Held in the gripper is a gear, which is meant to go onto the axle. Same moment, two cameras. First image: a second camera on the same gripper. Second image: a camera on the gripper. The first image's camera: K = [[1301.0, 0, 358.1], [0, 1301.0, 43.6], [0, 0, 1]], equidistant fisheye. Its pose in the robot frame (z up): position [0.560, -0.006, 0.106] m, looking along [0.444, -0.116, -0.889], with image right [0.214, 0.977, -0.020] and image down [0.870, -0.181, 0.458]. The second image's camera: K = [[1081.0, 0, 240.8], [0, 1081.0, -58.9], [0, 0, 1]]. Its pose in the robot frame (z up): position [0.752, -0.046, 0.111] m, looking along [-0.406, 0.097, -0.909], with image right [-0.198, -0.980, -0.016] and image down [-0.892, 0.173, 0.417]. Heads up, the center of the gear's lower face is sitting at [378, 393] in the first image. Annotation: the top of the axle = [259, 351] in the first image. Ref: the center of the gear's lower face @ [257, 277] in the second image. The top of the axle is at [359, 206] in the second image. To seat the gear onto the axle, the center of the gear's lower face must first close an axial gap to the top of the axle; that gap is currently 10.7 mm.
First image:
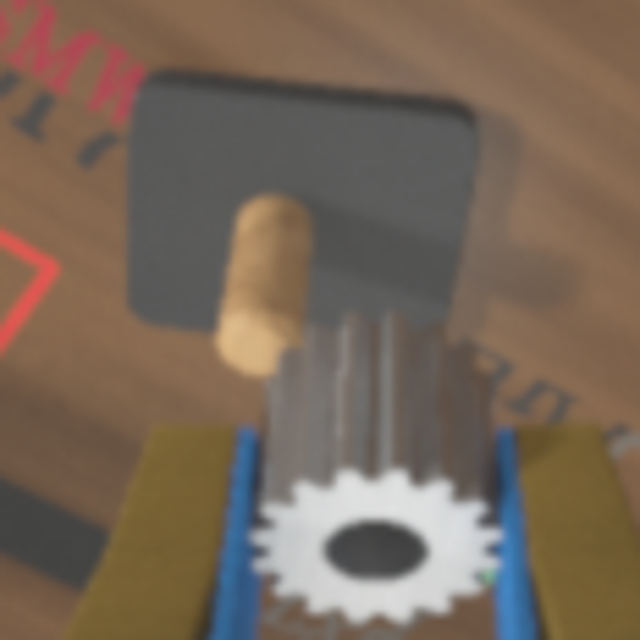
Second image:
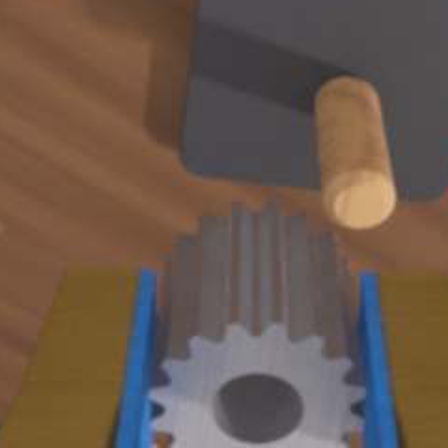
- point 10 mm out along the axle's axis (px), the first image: [252, 409]
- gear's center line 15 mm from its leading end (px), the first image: [376, 496]
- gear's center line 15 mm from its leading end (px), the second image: [257, 361]
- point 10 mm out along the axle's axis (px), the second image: [366, 255]
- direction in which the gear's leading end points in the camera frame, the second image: [0.01, -0.38, 0.93]
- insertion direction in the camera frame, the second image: [0.02, -0.42, 0.91]
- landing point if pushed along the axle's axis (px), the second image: [257, 224]
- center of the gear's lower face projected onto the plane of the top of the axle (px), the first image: [379, 331]

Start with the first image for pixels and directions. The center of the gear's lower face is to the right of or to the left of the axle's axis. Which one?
right

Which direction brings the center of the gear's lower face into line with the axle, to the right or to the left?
left

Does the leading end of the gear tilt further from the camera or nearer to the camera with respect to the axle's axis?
nearer

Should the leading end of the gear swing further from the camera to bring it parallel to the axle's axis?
yes

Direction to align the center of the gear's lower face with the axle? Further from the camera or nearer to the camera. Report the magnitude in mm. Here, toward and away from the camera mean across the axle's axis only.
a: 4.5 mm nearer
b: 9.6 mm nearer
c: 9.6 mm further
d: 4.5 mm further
d

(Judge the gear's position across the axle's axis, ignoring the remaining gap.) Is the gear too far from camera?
No
